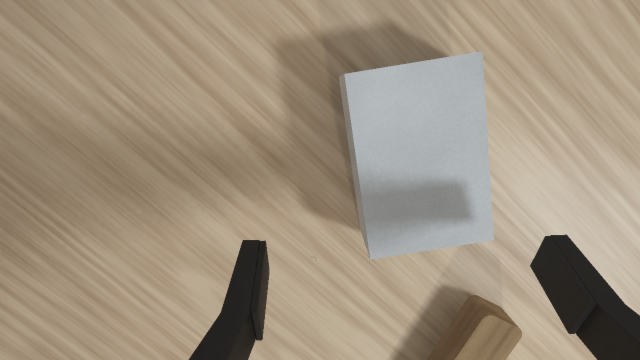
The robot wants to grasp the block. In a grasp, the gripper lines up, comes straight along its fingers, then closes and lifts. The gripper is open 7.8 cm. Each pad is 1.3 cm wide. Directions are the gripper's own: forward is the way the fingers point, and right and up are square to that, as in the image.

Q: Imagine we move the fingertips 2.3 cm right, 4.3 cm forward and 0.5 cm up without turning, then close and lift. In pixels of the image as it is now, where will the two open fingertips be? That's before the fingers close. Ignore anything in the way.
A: (339, 154) and (548, 151)

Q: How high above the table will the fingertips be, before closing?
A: 1.1 cm

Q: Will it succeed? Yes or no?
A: Yes

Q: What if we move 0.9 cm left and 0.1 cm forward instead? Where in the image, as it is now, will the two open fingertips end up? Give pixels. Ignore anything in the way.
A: (237, 251) and (504, 247)

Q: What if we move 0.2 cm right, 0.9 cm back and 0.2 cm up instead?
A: (270, 276) and (561, 271)

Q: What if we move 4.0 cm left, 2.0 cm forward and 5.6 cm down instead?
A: (186, 311) and (373, 307)
